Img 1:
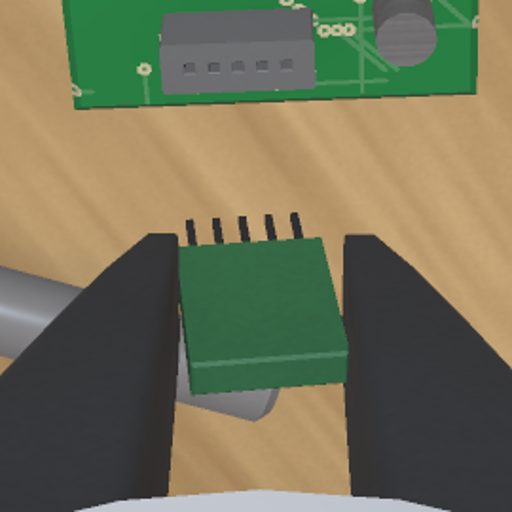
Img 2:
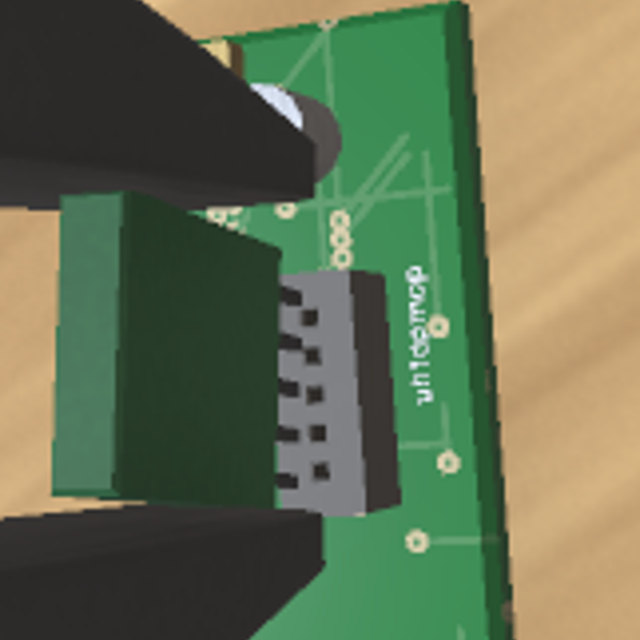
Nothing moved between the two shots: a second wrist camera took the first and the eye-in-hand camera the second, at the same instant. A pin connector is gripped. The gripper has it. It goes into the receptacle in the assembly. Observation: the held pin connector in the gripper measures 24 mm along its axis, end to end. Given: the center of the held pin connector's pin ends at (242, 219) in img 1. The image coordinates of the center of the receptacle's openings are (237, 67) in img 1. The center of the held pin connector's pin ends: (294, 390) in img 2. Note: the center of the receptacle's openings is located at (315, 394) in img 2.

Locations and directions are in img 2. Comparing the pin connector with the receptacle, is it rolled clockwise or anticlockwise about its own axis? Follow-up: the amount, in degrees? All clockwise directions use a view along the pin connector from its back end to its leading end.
Clockwise, 3°

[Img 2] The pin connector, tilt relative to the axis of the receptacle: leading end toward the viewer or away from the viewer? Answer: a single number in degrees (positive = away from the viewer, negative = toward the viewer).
0

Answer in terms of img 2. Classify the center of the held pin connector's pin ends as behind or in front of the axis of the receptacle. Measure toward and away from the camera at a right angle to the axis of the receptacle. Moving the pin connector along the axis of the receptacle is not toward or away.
In front

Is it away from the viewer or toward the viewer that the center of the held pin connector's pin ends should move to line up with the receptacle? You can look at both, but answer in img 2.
Away

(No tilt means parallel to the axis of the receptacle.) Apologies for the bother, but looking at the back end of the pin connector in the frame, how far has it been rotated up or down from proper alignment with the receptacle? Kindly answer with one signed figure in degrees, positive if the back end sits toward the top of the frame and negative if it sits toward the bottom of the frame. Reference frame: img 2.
+7°

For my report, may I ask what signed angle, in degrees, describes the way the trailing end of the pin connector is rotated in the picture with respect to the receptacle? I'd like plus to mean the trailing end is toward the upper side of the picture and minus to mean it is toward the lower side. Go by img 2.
+7°
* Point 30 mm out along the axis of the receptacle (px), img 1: (233, 236)
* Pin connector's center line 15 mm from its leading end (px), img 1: (259, 314)
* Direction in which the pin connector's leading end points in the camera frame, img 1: [-0.15, -0.50, 0.85]
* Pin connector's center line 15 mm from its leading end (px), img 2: (173, 361)
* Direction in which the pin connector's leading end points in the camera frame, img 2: [0.43, 0.10, 0.90]
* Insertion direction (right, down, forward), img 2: [0.41, -0.01, 0.91]
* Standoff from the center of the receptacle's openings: 18.7 mm
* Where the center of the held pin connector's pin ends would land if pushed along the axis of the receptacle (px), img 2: (403, 383)
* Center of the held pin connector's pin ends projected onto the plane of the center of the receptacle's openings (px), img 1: (244, 117)
